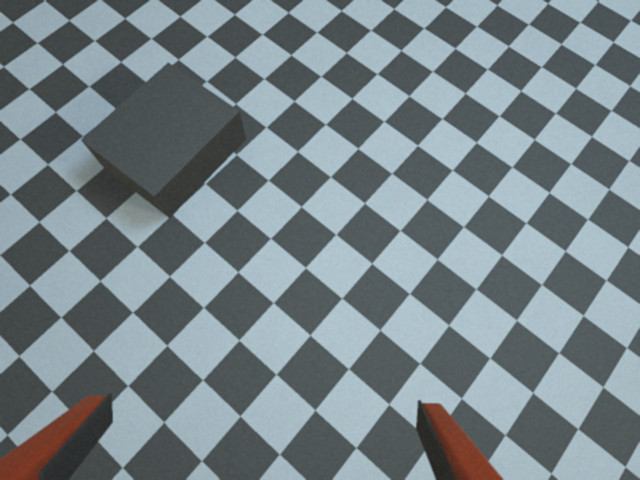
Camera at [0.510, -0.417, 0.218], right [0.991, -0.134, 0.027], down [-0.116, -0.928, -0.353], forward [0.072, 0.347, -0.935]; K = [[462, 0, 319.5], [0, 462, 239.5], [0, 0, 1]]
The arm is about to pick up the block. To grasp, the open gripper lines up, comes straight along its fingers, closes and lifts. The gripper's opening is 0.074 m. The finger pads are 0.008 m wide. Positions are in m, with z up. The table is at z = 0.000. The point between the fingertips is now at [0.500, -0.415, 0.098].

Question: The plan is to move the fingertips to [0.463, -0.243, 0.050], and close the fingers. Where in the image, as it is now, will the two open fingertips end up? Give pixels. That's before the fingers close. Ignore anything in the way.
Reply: [80, 29] and [241, 35]

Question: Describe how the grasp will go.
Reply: The fingers miss it, and close on air.

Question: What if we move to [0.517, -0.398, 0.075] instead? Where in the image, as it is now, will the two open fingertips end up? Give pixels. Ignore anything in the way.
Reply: [200, 342] and [443, 348]

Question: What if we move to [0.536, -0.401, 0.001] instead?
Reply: [278, 366] and [440, 370]

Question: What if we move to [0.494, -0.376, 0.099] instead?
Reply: [91, 259] and [366, 266]
